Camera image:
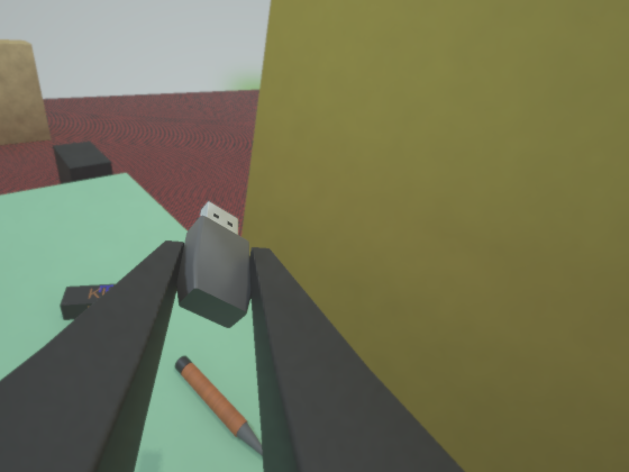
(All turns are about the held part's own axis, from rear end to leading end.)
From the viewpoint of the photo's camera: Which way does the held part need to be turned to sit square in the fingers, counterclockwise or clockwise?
counterclockwise

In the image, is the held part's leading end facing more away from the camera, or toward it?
away

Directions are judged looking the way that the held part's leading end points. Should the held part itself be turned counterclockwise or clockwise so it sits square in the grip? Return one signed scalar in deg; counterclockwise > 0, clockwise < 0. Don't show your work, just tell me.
31

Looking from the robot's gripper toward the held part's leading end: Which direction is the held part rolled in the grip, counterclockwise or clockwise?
clockwise
